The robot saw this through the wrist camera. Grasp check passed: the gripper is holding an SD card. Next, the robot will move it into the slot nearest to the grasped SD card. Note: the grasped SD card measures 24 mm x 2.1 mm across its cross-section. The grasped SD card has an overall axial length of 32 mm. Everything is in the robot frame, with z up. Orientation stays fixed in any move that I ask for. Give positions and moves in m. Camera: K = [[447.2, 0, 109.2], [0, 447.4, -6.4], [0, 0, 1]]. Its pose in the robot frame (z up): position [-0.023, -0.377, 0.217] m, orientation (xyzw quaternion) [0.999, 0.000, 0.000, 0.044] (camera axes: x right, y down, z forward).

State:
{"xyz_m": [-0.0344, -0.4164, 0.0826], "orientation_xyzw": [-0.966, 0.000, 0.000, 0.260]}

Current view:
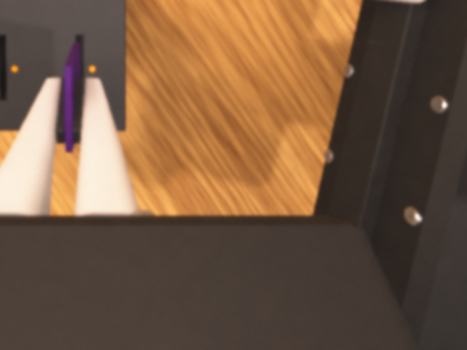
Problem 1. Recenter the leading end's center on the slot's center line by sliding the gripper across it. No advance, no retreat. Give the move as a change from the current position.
[0.0001, 0.0000, 0.0000]
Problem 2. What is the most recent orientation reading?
[-0.966, 0.000, 0.000, 0.260]
